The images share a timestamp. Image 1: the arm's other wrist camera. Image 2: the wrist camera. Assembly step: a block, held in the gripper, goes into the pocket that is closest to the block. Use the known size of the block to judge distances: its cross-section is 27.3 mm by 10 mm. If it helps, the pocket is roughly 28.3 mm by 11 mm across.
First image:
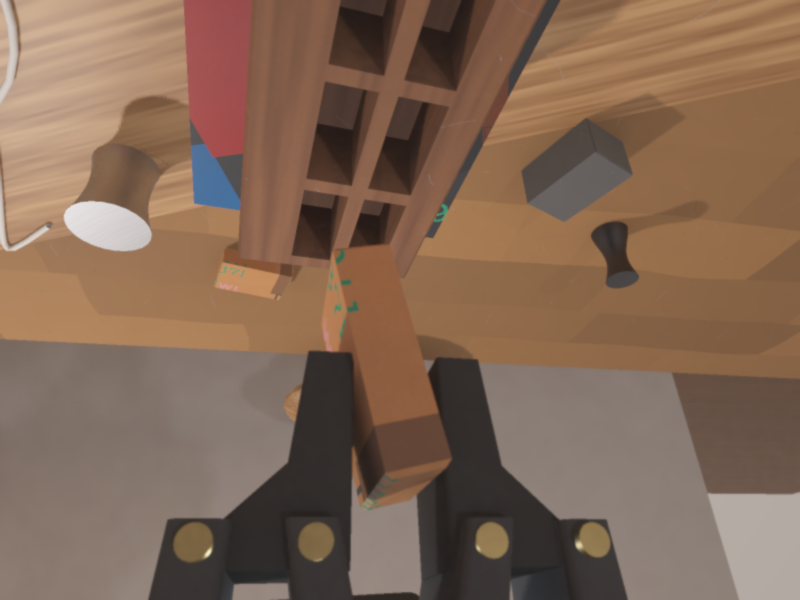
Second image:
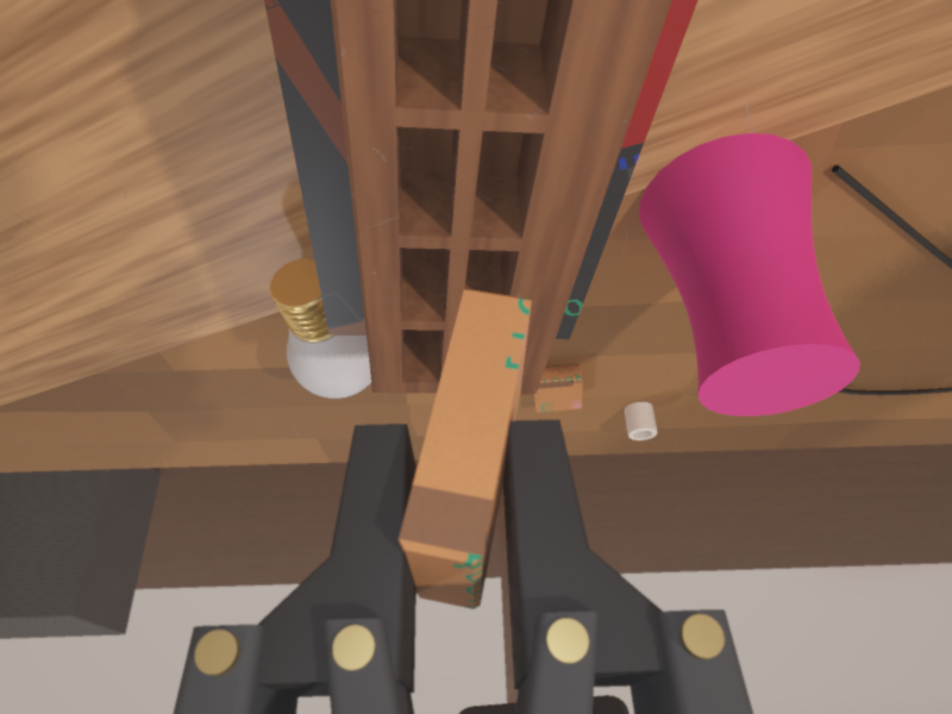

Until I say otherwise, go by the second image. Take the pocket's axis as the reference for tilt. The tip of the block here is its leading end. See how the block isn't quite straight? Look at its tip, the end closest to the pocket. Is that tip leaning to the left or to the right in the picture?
Right

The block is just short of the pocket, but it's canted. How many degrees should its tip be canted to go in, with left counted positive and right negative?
+13°

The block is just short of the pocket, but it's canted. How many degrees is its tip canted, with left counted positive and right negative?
-13°

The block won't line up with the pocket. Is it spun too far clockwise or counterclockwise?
It's spun 5° too far counterclockwise.

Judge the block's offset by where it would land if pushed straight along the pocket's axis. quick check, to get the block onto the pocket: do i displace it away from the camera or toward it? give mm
away from the camera, 3 mm

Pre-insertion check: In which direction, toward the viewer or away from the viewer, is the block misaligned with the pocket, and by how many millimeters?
Toward the viewer, 3 mm

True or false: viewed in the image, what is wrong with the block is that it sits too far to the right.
False

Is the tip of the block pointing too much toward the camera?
No

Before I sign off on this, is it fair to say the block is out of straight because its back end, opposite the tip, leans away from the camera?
No
